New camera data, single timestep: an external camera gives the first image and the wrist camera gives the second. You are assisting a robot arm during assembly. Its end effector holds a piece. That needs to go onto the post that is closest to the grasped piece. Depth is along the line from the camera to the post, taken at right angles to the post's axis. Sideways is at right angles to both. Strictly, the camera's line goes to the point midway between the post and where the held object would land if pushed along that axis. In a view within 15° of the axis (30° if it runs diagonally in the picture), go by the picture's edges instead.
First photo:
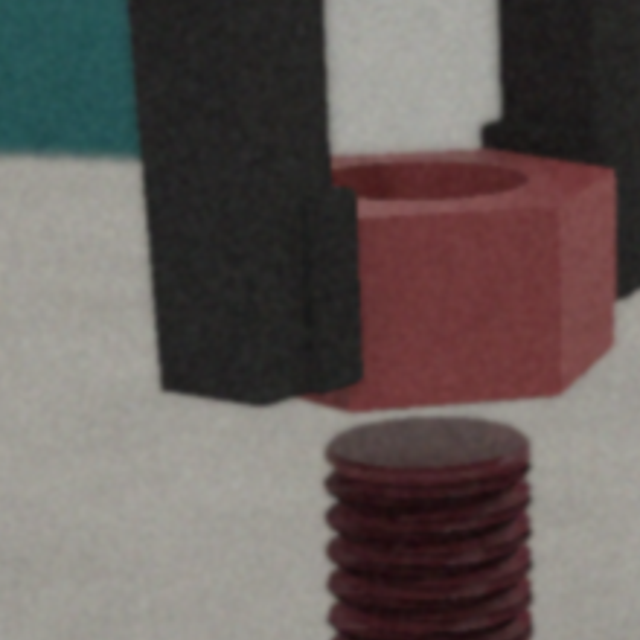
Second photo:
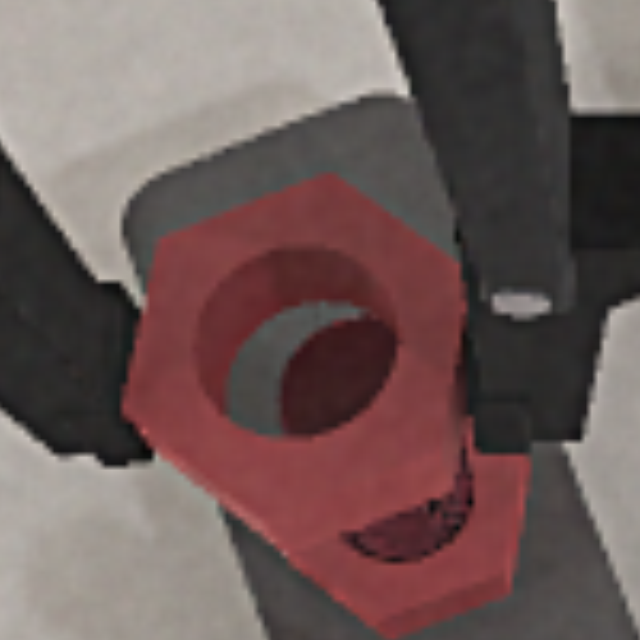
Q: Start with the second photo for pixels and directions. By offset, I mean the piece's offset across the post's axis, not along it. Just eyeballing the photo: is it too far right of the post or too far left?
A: It's too far left.

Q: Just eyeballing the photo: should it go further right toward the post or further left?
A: It should go further right.
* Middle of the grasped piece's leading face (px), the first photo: [419, 363]
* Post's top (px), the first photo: [427, 440]
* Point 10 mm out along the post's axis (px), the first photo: [425, 335]
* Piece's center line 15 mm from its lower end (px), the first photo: [416, 202]
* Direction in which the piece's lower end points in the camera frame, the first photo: [-0.01, 0.98, 0.17]
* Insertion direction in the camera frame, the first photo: [-0.01, 0.98, 0.17]
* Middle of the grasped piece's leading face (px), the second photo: [319, 390]
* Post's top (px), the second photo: [361, 393]
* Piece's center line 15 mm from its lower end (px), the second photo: [298, 346]
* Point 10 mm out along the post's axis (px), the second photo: [350, 366]
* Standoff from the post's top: 8.4 mm
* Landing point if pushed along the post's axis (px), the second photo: [329, 412]
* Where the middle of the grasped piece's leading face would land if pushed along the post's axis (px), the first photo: [421, 452]

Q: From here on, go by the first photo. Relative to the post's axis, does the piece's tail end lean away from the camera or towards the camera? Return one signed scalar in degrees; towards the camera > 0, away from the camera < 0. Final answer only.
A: 0
